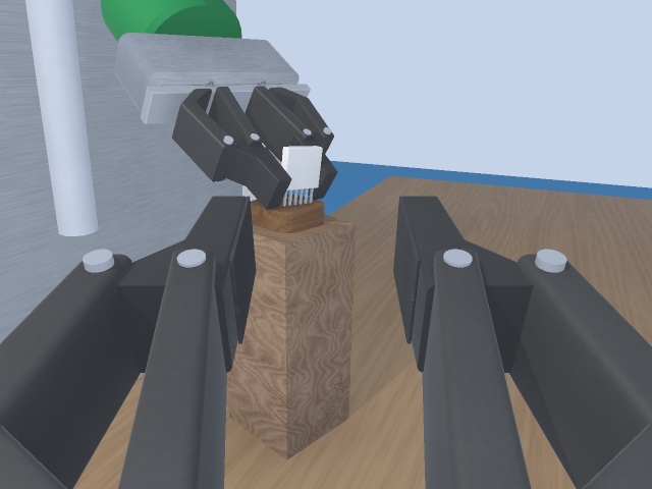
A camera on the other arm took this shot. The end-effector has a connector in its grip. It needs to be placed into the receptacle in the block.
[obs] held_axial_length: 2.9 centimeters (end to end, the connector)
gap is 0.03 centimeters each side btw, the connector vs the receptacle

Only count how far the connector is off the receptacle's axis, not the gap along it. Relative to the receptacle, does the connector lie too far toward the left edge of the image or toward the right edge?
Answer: It lies too far toward the left edge.
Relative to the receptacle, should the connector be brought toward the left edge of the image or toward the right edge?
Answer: It should be brought toward the right edge.
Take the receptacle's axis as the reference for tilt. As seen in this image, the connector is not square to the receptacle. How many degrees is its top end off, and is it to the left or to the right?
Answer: 6 degrees, to the right
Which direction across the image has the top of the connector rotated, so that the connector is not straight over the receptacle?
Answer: Right
